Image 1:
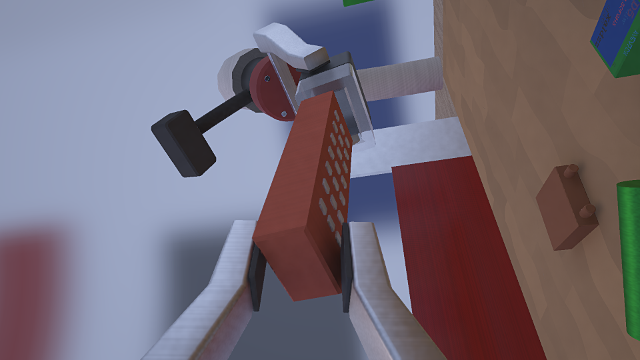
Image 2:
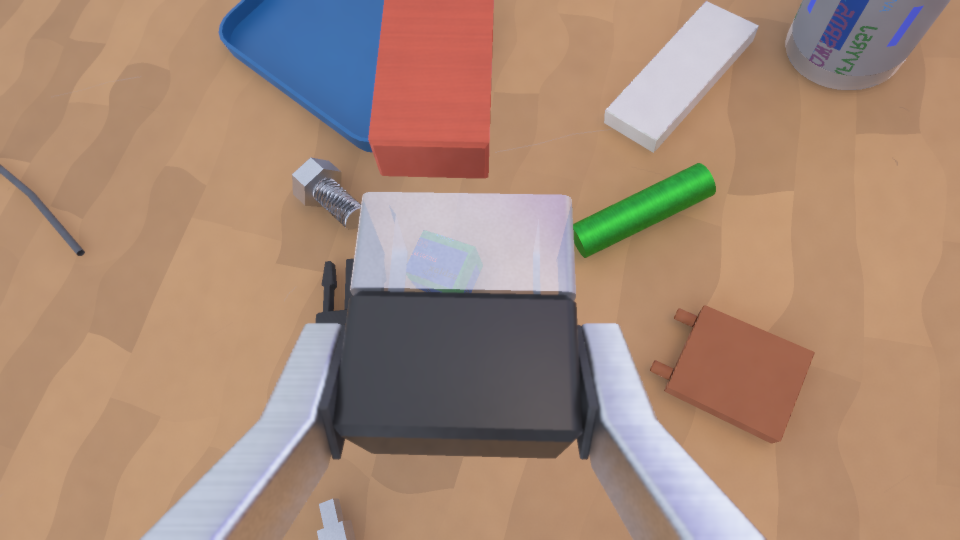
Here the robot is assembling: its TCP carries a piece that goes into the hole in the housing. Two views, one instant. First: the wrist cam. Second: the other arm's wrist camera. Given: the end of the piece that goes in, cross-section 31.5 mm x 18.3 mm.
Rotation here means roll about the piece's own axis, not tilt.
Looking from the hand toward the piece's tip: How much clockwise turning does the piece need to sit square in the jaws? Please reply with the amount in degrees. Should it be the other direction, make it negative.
23
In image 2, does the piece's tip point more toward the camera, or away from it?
Toward
